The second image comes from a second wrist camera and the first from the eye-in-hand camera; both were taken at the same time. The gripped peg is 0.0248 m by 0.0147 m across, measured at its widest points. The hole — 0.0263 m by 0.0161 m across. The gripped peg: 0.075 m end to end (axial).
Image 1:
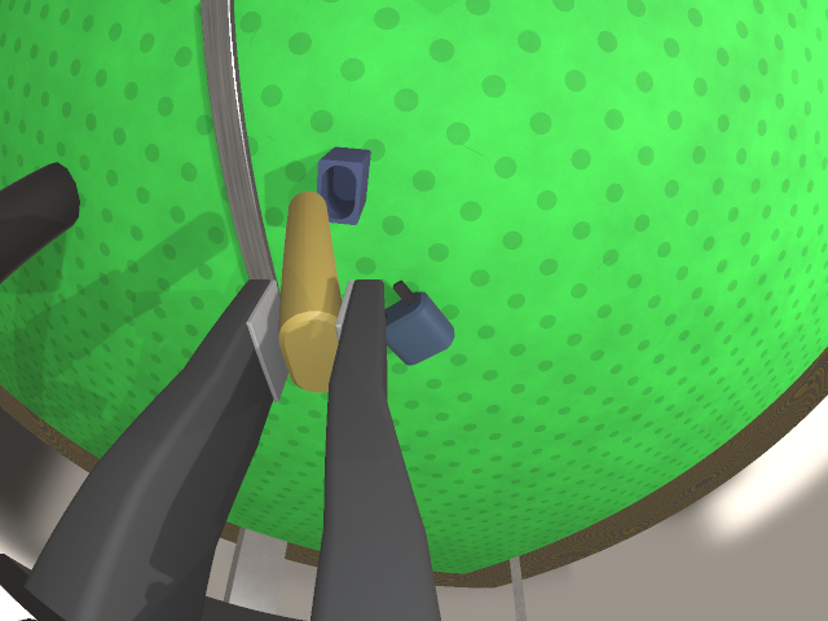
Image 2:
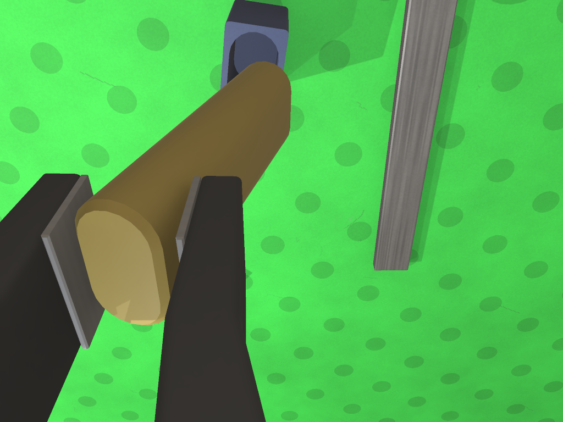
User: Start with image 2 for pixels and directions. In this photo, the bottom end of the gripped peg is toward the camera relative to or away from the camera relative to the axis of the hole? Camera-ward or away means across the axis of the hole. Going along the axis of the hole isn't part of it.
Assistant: toward
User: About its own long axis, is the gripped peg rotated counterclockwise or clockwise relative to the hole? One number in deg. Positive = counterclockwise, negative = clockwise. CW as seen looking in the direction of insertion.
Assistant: 7
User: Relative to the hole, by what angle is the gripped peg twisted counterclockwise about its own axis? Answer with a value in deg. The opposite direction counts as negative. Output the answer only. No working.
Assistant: 7
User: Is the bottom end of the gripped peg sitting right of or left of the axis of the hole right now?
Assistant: right
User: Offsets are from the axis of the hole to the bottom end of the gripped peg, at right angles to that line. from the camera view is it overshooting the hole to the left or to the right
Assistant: to the right
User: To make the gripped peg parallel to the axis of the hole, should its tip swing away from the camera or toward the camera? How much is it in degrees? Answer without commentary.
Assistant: 0 degrees
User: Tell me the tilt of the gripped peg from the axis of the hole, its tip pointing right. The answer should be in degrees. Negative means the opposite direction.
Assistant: 16
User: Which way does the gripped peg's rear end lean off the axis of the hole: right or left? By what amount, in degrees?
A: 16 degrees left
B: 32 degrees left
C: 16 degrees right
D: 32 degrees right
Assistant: A
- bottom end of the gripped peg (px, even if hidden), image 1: (309, 220)
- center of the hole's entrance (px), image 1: (338, 193)
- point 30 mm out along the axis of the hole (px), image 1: (322, 217)
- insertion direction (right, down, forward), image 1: [0.01, -0.59, 0.81]
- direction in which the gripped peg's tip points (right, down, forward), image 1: [-0.26, -0.61, 0.75]
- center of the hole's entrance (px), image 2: (252, 72)
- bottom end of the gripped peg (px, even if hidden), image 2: (266, 105)
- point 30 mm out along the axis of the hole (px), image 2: (246, 110)
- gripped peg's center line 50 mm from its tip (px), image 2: (189, 193)
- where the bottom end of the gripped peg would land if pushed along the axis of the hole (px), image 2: (269, 69)
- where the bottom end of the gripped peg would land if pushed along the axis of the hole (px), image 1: (326, 196)
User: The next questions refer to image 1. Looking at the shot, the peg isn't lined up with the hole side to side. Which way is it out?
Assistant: Left
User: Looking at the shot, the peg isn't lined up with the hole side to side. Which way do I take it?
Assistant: Right
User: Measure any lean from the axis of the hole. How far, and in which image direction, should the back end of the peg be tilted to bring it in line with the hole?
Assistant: 16° to the left
